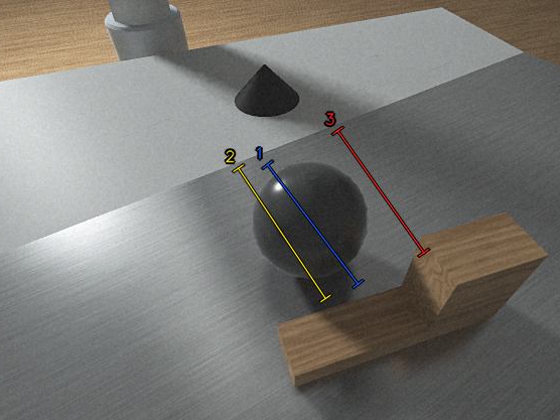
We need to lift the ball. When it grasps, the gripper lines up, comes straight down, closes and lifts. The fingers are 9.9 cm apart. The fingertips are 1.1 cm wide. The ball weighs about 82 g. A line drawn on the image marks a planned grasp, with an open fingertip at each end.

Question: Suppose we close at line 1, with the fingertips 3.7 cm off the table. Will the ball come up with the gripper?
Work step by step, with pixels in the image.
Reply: Open fingertips: [267, 164] and [358, 284]
Way in: clear.
The fingers overlap it by 2.7 cm from their tips.
Width at the pads: 6.1 cm
Once gripped, the pads press on it about 10° from head-on.
Weight: about 82 g
Center of mass: [309, 220], 0.3 cm horizontally from the middle of where it's gripped
The pads can hold that.
Answer: Yes
